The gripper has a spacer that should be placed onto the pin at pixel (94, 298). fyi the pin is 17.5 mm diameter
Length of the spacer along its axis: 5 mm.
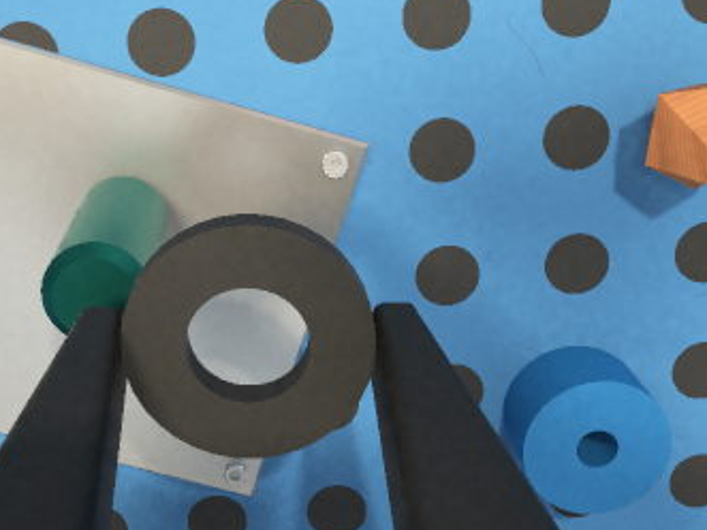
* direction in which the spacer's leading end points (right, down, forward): [0.03, -0.31, 0.95]
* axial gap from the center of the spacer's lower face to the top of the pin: 8 mm
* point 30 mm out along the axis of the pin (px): [63, 383]
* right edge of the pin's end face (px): [136, 305]
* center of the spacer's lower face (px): [248, 330]
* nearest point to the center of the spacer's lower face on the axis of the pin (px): [87, 318]
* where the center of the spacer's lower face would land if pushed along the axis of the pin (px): [248, 310]
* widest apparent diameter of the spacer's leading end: 247 px
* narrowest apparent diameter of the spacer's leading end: 225 px
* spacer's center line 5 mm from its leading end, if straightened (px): [248, 344]
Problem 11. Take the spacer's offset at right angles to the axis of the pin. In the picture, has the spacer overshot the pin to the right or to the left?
It has overshot to the right.
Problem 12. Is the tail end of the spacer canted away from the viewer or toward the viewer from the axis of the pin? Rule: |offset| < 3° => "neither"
neither
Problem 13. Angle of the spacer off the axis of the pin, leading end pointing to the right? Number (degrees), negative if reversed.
1
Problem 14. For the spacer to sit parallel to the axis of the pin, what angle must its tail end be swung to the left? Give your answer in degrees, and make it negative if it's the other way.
-1
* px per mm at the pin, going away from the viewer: 5.9
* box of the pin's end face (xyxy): [51, 258, 137, 338]
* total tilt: 2°
